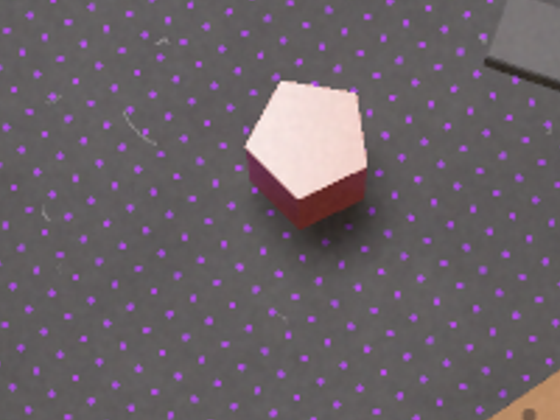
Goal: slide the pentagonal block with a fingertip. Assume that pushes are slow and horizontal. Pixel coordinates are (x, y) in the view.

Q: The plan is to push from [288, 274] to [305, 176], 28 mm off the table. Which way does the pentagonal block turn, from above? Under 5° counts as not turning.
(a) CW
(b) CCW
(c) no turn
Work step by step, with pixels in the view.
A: In the view, it goes mostly up.
The center of mass is at [309, 154]. Projected to the push's height, it's at [309, 147].
The push's line passes through the center of mass.
Pushing up, through the center of mass, slides it with almost no turn.
Answer: c
